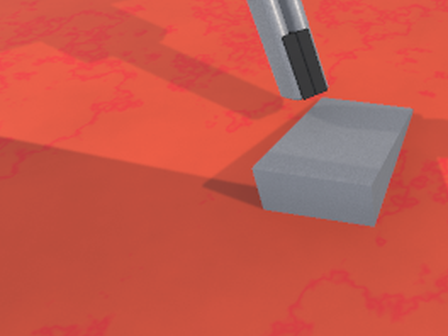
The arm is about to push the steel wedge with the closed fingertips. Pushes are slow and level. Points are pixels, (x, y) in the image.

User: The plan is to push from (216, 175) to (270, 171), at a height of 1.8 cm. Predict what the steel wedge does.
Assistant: It slides, and turns counterclockwise by about 15° (seen from above).
